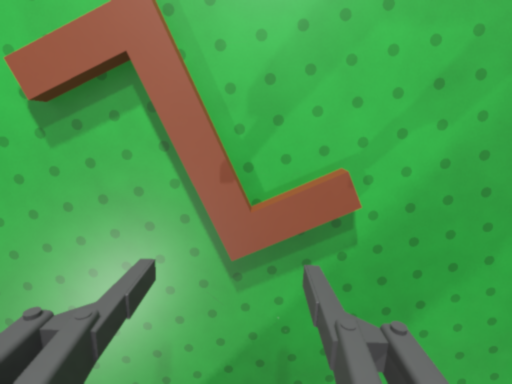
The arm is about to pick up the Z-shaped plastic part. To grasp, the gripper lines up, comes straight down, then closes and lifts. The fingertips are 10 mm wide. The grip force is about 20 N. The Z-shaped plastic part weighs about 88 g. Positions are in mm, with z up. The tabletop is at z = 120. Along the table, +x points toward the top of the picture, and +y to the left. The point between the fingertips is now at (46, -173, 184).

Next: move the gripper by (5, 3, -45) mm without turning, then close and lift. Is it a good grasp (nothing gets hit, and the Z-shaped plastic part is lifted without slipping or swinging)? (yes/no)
no

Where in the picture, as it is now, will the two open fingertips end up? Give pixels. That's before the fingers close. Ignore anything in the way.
(177, 224) and (287, 228)

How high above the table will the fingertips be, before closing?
19 mm
